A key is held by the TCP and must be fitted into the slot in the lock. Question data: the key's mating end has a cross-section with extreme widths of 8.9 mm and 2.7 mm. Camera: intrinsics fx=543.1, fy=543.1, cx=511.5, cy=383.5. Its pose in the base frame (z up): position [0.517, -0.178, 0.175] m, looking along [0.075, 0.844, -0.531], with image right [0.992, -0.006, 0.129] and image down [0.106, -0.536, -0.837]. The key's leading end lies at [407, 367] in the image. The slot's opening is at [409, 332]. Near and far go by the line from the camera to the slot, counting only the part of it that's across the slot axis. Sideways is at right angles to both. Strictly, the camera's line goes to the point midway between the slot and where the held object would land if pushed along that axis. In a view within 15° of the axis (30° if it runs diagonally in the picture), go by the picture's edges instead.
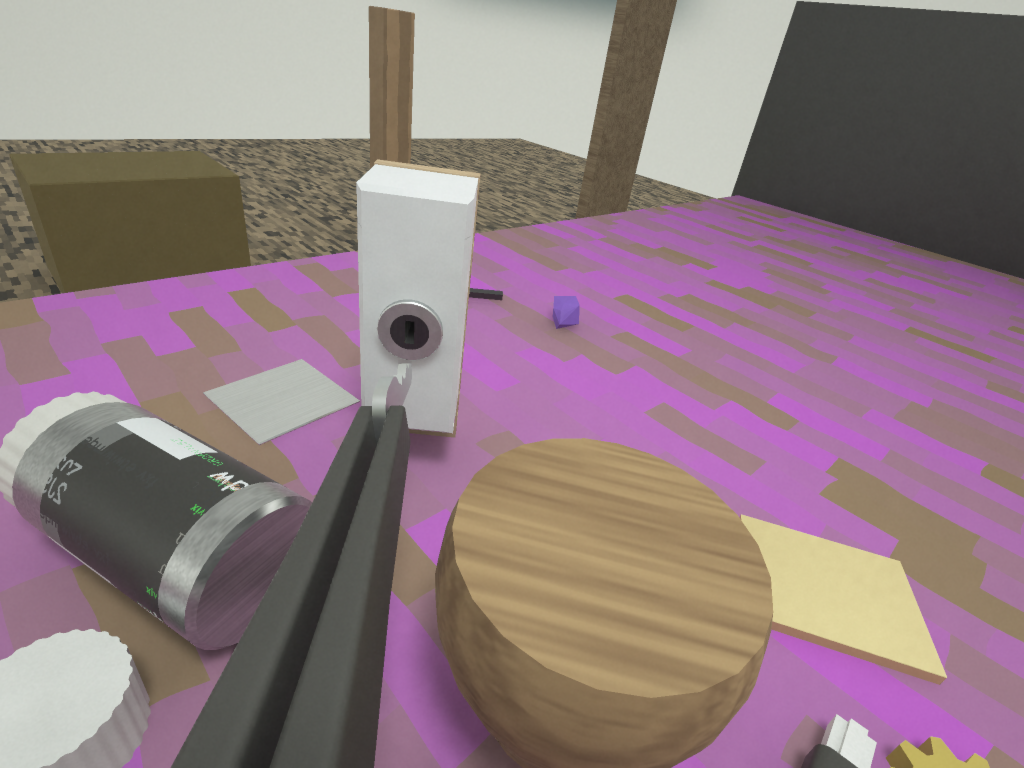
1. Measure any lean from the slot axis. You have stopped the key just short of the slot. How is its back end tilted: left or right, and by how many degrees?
Left, 3°
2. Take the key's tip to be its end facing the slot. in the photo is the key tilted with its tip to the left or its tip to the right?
right
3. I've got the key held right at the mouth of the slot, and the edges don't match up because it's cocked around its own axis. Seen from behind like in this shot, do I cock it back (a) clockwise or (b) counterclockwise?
a
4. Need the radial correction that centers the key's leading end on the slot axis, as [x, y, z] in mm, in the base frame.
[-3.2, 0.0, 0.1]
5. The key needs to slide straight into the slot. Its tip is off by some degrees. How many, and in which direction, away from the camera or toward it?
6 degrees, away from the camera.
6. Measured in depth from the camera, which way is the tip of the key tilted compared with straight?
Away from the camera
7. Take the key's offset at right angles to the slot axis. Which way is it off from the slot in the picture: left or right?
Right
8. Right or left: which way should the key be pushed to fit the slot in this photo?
It should be pushed to the left.
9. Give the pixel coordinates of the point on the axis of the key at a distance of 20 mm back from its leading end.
[396, 393]
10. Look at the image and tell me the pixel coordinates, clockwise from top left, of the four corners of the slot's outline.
[405, 320], [414, 321], [413, 344], [404, 343]
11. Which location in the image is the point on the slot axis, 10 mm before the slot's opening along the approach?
[405, 345]
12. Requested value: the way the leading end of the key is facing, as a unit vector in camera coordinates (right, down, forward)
[0.01, -0.44, 0.90]
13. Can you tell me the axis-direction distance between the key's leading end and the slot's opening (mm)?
25.1
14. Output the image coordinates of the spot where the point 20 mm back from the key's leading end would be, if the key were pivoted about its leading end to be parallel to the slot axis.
[397, 400]
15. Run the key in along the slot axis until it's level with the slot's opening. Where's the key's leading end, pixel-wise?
[418, 333]
